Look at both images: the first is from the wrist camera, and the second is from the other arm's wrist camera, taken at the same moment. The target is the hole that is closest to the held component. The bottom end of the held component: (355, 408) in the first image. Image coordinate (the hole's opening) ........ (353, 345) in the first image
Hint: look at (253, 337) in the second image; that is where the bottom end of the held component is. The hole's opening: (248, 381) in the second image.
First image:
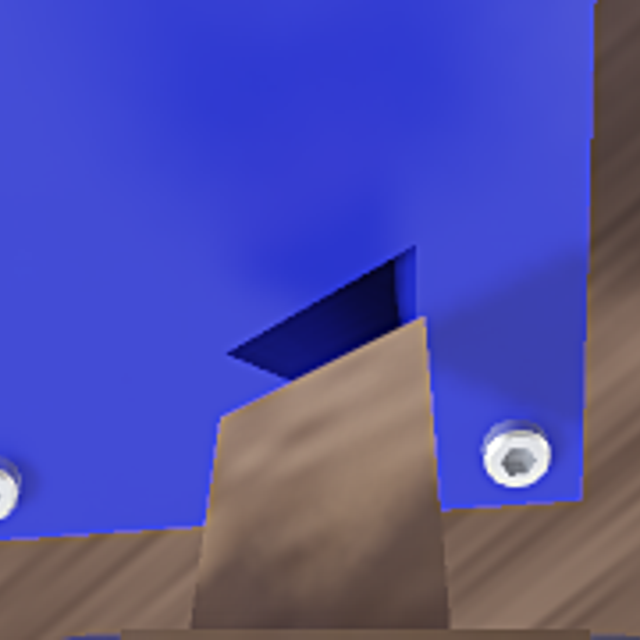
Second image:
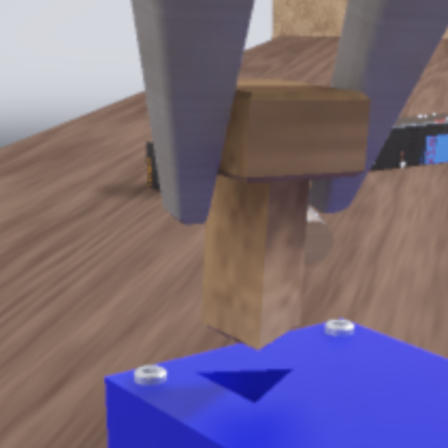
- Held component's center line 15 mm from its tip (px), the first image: (355, 587)
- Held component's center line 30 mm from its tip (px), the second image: (264, 151)
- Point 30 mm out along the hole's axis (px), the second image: (248, 202)
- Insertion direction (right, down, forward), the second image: [0.00, 0.94, 0.35]
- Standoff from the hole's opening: 7.9 mm
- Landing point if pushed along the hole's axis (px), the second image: (253, 382)
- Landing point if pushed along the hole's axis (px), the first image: (348, 335)
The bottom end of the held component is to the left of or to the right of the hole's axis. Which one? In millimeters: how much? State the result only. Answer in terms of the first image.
Left, 0.3 mm
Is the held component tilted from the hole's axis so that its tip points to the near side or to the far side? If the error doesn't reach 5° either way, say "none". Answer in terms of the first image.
none
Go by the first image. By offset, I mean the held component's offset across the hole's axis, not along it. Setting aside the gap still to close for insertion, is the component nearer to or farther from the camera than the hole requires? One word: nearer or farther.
nearer
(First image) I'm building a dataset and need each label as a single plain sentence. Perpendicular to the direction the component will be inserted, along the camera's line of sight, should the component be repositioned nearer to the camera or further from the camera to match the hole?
It should be repositioned further from the camera.
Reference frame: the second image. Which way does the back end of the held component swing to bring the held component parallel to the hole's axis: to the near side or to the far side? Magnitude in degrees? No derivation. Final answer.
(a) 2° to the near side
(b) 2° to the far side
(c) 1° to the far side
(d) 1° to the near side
a
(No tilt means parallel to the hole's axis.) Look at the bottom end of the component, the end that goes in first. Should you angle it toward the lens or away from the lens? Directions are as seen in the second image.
away
